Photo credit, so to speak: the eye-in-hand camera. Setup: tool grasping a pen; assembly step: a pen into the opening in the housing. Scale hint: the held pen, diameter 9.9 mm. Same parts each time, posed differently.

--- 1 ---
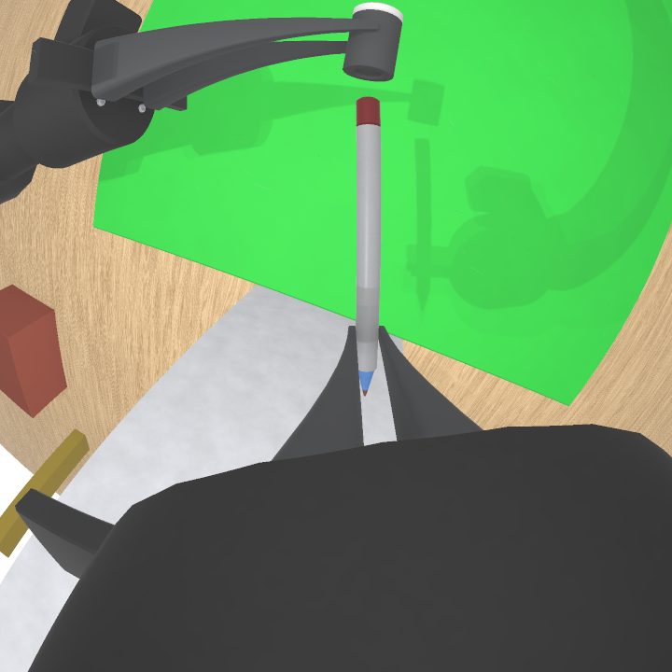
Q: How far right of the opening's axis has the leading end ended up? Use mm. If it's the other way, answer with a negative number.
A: 2

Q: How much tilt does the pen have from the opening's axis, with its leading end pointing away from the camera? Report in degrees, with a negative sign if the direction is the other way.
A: 9.5

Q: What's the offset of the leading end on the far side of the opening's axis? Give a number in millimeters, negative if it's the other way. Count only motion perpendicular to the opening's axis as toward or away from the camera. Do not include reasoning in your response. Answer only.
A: 1

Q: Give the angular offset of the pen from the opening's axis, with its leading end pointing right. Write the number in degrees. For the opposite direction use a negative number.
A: -9.1
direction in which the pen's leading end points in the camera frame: [0.00, -0.94, -0.33]

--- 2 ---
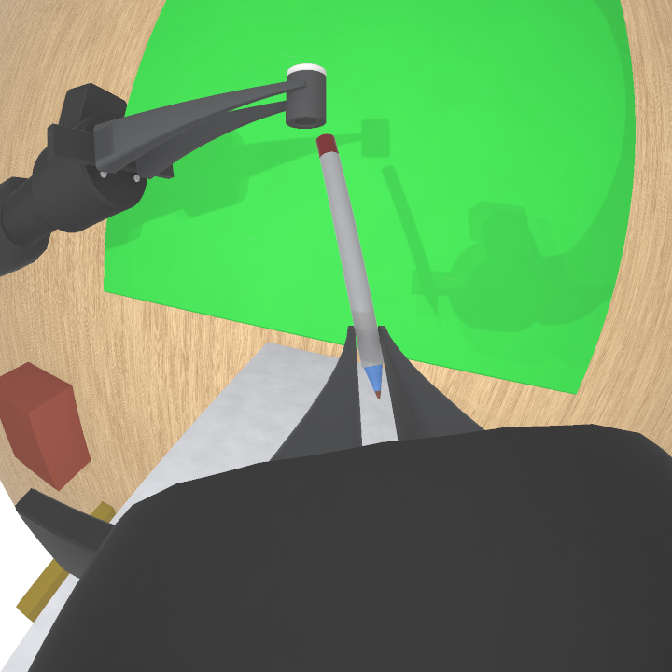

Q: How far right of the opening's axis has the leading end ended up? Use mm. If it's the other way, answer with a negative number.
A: 10

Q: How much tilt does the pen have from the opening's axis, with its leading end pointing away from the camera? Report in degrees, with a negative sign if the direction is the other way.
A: 22.5

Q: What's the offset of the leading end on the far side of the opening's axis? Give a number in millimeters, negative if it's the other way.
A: 0

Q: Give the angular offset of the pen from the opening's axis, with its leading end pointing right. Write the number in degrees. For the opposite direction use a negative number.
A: -9.1
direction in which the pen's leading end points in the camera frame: [-0.19, -0.98, 0.05]

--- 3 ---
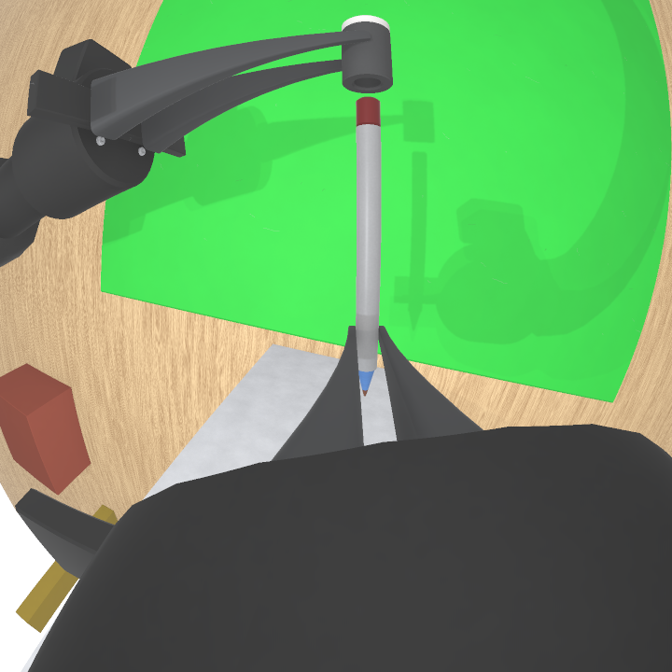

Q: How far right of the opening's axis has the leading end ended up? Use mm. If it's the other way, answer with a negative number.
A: 0

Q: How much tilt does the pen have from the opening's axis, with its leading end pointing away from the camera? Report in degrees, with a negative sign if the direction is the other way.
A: 0.0

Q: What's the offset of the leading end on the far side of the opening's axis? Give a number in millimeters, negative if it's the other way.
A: 0

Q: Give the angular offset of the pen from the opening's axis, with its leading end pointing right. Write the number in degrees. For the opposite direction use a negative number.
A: 0.0
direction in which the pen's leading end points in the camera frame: [0.00, -0.94, -0.33]
